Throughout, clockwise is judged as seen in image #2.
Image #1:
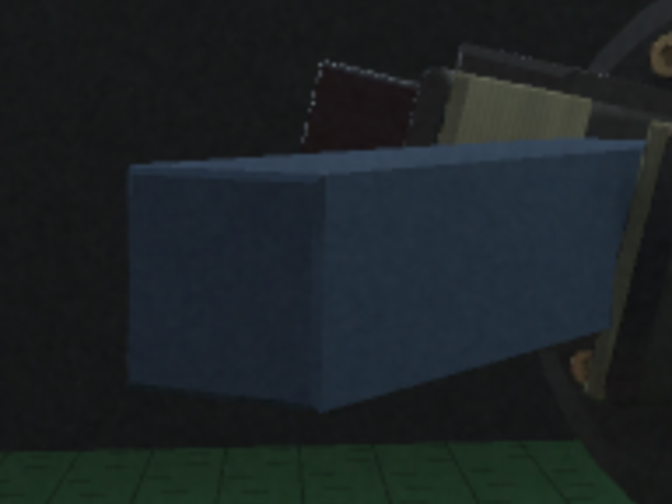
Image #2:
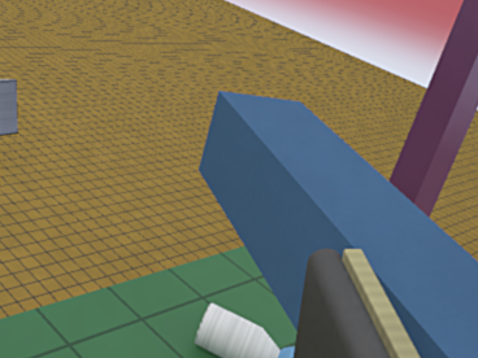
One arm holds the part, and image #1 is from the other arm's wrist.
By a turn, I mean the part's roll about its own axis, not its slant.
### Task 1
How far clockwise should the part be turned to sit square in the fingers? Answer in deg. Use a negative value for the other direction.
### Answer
-11
